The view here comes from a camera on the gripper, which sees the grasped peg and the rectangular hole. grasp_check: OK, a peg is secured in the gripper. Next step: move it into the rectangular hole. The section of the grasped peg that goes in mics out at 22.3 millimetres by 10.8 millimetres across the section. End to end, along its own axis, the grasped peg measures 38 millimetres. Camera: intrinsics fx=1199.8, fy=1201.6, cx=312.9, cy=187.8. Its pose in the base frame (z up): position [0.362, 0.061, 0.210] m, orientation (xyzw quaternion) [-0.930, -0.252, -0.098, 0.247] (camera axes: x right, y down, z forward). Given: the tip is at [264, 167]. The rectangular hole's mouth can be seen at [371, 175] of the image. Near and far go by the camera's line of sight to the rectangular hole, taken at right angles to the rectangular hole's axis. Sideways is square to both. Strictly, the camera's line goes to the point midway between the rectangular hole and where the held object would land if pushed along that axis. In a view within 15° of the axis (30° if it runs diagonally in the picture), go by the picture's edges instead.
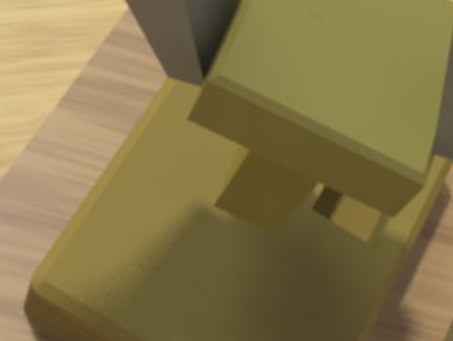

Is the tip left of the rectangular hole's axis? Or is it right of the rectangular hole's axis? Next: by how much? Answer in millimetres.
15 mm left
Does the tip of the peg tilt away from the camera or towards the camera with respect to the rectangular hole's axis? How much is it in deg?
2.8 degrees towards
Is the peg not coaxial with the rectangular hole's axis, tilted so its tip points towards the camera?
Yes
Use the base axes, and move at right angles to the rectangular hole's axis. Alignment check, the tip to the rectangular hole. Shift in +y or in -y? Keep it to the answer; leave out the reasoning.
+y
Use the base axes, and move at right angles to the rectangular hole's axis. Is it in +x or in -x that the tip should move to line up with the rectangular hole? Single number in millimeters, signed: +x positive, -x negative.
17
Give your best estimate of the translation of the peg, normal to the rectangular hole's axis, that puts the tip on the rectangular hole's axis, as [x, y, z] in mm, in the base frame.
[17.2, 17.1, 0.0]
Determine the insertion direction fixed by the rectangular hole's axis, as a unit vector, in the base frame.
[0.00, 0.00, -1.00]
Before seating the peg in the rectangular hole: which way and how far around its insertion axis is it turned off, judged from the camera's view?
counterclockwise 7.9°
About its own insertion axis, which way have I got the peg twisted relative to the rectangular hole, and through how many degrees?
Counterclockwise, through 7.9 degrees.
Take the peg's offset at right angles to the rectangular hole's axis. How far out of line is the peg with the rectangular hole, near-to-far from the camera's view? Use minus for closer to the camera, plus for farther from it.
-19 mm
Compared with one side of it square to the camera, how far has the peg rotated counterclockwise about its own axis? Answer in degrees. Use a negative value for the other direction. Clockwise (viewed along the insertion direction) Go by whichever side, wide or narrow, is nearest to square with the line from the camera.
11.7
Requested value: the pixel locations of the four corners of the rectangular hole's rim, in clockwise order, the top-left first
[367, 107], [427, 144], [375, 247], [311, 209]
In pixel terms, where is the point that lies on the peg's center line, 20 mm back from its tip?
[307, 106]
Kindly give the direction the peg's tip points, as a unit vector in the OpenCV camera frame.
[-0.35, 0.43, 0.83]
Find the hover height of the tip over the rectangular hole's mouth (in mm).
12
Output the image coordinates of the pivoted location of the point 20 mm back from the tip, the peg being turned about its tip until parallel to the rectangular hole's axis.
[301, 109]
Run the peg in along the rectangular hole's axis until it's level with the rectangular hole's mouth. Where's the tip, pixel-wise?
[244, 198]
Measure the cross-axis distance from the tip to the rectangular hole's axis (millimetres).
24
